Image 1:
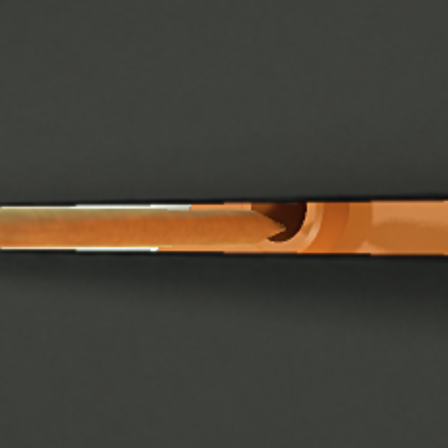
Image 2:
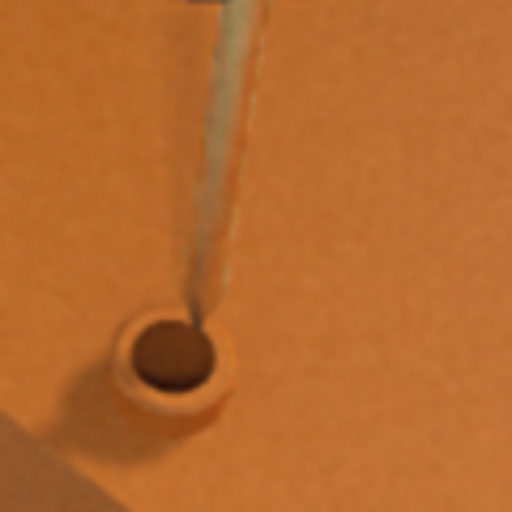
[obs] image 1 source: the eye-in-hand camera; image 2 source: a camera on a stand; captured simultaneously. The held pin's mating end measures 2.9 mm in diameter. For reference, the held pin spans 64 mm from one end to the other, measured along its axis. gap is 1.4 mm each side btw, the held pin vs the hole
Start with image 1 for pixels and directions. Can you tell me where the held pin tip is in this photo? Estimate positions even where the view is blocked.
[283, 227]

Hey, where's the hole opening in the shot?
[278, 207]

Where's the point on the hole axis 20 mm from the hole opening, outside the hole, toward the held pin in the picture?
[101, 205]

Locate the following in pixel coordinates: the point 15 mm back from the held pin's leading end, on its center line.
[159, 227]

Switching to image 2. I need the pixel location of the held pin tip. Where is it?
[197, 327]

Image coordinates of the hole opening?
[173, 356]

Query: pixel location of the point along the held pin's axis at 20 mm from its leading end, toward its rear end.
[223, 148]

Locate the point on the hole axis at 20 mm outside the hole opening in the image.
[198, 193]

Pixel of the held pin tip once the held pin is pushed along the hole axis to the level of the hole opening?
[196, 336]

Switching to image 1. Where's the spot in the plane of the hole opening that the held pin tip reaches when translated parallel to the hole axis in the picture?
[292, 227]

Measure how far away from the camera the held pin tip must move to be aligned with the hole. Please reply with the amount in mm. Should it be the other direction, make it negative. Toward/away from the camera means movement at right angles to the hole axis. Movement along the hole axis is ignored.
1.5

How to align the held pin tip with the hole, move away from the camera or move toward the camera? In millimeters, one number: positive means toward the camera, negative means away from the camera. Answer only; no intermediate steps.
-1.5

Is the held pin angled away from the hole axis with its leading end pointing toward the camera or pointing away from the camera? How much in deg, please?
away, 3 degrees

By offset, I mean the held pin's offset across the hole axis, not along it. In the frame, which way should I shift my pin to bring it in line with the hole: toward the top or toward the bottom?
top

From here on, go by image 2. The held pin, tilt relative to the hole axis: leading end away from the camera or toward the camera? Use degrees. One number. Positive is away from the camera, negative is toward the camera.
-3

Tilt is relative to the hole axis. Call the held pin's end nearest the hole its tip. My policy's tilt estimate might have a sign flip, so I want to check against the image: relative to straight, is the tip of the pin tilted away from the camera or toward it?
The tip is tilted toward the camera.
